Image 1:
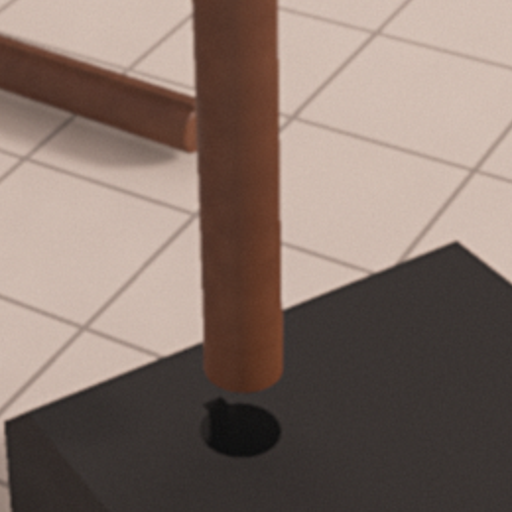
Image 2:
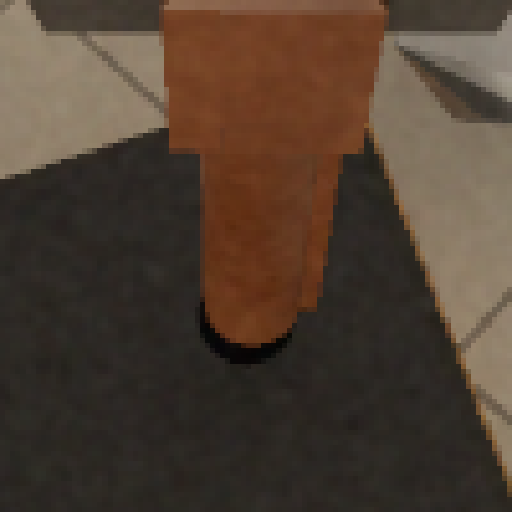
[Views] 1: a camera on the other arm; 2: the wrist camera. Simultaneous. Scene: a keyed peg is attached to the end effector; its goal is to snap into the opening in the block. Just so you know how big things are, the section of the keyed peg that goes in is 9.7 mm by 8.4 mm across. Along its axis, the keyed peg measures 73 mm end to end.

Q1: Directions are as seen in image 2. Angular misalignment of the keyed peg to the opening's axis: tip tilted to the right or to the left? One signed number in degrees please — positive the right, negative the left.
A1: -1.2
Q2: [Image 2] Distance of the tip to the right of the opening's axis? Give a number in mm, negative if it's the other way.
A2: 0.5
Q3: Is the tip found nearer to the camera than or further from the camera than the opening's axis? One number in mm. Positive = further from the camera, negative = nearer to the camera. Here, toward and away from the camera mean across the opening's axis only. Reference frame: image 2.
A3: -0.6
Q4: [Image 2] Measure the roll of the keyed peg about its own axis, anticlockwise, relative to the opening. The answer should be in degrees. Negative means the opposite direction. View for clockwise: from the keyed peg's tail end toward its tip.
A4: -19.0
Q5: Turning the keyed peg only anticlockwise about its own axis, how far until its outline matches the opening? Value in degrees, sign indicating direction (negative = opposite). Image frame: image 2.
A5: 19.0
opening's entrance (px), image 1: (240, 430)
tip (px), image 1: (243, 370)
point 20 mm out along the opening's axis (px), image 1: (239, 280)
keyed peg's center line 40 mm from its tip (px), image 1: (235, 42)
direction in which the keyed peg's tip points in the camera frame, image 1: [0.07, 0.89, 0.45]
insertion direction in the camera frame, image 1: [0.06, 0.88, 0.46]
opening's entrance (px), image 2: (246, 316)
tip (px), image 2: (252, 298)
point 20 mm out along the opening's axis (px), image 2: (244, 249)
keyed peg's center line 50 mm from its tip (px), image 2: (264, 74)
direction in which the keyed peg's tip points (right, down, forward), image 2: [-0.02, 0.46, 0.89]
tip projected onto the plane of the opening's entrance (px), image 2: (252, 322)
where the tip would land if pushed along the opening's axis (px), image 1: (243, 426)
